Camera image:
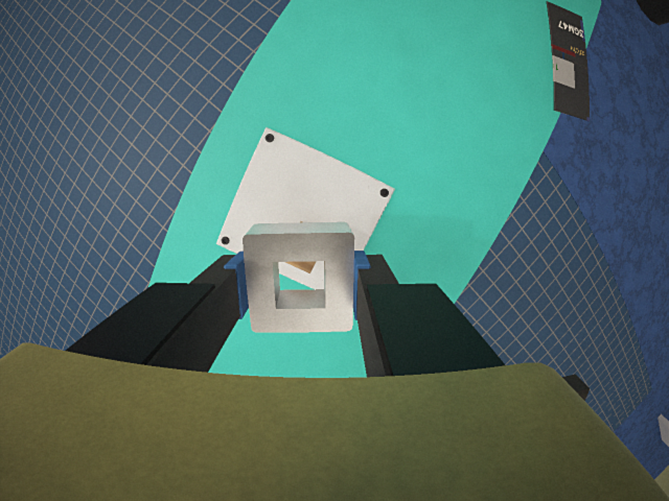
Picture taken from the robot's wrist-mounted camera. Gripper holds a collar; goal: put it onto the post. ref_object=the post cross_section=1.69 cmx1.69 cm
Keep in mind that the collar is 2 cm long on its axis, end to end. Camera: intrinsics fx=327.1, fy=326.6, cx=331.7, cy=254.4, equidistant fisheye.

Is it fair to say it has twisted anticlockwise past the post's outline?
Yes

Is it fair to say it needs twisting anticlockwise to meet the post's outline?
No

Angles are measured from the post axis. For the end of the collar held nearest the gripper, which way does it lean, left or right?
right

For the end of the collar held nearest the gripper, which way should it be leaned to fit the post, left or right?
left

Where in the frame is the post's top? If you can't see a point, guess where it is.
[302, 253]

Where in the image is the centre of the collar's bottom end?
[301, 268]

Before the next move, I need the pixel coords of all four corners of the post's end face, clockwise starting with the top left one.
[294, 233], [323, 246], [310, 273], [281, 260]

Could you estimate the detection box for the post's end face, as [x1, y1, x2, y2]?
[281, 233, 323, 273]

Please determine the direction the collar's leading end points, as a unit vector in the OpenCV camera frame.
[-0.06, -0.30, 0.95]

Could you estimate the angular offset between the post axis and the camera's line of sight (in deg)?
16

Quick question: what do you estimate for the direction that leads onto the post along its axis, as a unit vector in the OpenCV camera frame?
[-0.01, -0.26, 0.96]

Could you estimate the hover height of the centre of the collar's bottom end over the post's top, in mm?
27.9

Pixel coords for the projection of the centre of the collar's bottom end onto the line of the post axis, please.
[298, 269]

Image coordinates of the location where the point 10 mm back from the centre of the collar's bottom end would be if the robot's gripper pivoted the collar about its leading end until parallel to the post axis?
[299, 276]

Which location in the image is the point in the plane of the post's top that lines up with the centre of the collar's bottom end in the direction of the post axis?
[305, 253]
